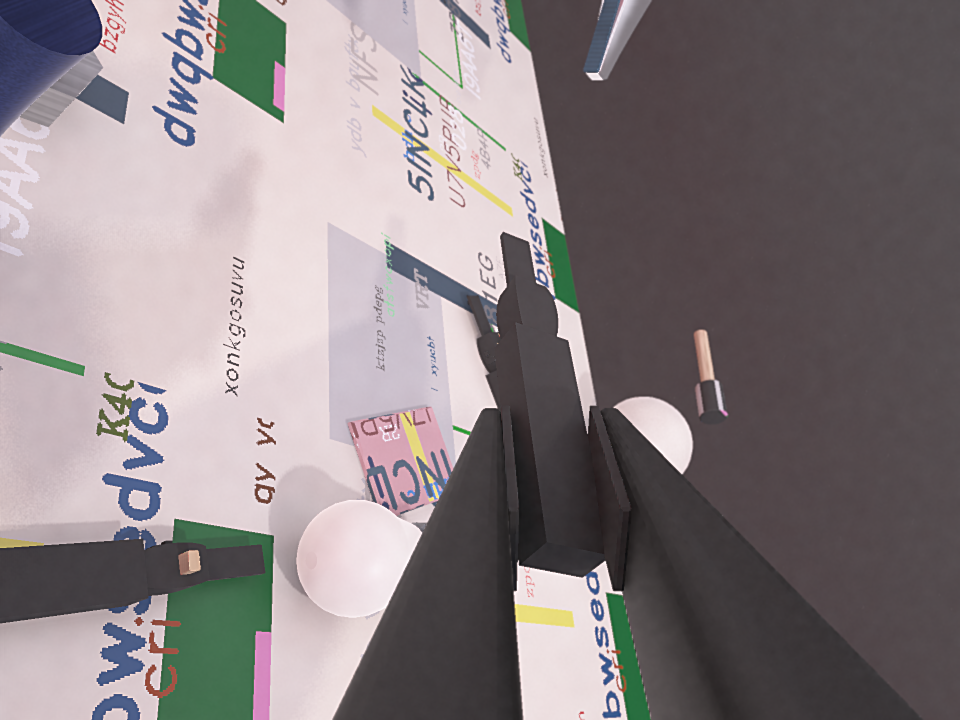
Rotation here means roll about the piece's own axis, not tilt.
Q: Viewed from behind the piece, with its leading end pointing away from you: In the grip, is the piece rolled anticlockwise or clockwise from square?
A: Clockwise
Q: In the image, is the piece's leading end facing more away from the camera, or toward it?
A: Away
